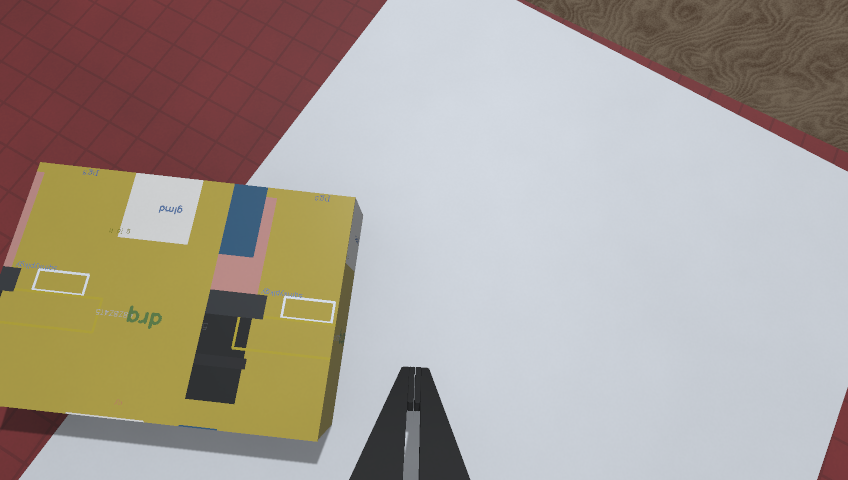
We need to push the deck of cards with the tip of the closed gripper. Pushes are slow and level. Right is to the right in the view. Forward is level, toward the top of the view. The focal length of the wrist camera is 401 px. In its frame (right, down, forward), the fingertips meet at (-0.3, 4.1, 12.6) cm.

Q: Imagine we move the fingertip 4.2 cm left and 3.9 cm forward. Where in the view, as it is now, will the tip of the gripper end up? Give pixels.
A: (289, 249)

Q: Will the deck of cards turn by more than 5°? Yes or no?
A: Yes

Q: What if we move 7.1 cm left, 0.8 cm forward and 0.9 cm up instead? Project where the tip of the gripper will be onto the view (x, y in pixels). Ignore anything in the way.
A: (172, 346)
